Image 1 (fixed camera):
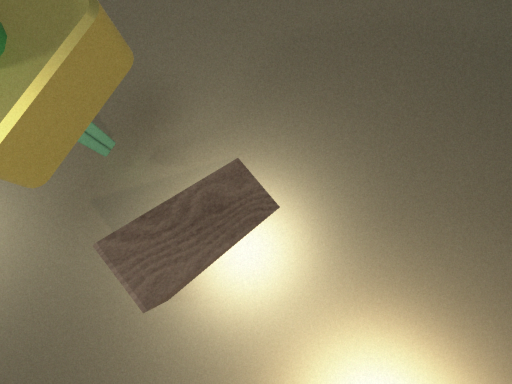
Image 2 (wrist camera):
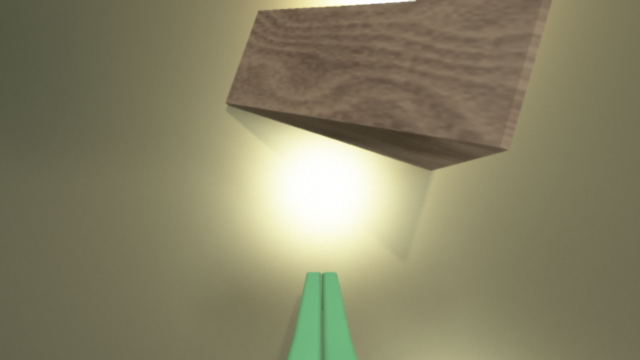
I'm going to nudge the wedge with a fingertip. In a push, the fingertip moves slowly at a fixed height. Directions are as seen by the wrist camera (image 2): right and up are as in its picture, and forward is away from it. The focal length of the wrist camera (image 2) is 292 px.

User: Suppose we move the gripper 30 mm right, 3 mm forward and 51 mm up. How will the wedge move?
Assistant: It slides, and turns counterclockwise by about 20° (seen from above).

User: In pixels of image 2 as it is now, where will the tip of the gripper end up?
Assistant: (413, 117)

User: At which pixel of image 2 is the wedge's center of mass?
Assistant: (381, 85)

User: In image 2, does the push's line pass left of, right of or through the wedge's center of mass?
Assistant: Right of it

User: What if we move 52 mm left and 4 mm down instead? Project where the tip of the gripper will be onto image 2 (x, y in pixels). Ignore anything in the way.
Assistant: (155, 291)

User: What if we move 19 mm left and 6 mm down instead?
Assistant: (259, 297)
